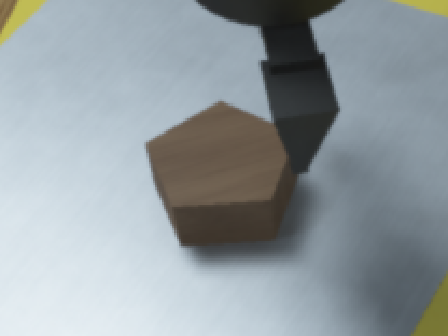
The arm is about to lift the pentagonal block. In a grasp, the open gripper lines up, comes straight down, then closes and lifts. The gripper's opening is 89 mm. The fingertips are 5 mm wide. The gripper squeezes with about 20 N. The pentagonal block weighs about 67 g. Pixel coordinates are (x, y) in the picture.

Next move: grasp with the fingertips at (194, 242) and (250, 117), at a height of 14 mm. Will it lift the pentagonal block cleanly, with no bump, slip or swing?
Yes
